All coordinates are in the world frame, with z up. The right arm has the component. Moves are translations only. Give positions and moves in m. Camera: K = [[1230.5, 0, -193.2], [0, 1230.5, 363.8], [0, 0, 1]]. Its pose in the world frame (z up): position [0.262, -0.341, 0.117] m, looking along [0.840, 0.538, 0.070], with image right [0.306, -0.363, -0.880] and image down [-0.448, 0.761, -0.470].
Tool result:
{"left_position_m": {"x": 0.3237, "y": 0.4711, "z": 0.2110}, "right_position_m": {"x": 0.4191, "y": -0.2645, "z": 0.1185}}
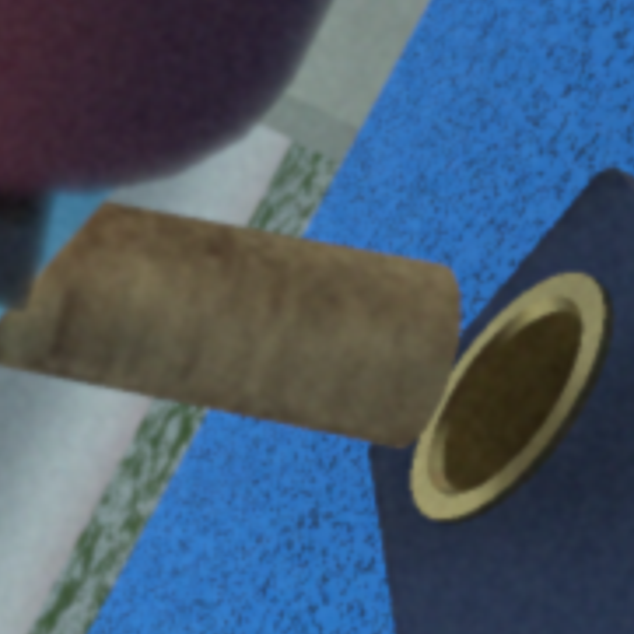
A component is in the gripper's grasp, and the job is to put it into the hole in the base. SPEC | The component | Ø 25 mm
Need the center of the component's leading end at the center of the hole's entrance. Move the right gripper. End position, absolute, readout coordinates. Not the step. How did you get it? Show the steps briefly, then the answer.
Now at {"x": 0.4191, "y": -0.2645, "z": 0.1185}
Move by {"x": -0.0002, "y": -0.0004, "z": -0.0116}
x: 0.4191 - 0.0002 = 0.4189
y: -0.2645 - 0.0004 = -0.2649
z: 0.1185 - 0.0116 = 0.1069
Final answer: {"x": 0.4189, "y": -0.2649, "z": 0.1069}
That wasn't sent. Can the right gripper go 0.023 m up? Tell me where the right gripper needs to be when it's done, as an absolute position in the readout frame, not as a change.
{"x": 0.4191, "y": -0.2645, "z": 0.1415}
